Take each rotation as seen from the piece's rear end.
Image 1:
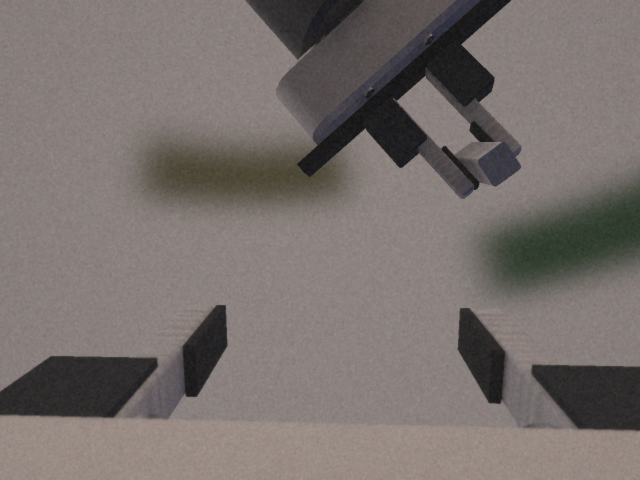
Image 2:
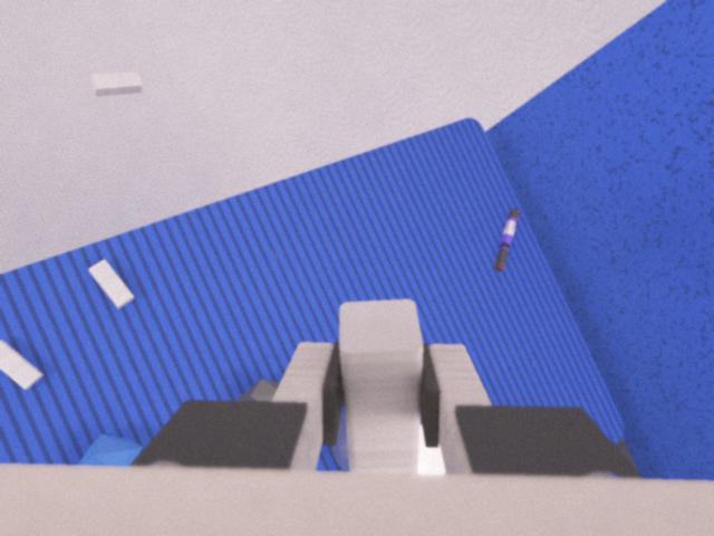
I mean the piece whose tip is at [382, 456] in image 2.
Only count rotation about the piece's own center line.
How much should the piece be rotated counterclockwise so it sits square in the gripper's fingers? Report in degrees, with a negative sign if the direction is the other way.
-4

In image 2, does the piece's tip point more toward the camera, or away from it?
Away

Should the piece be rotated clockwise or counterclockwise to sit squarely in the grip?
Clockwise
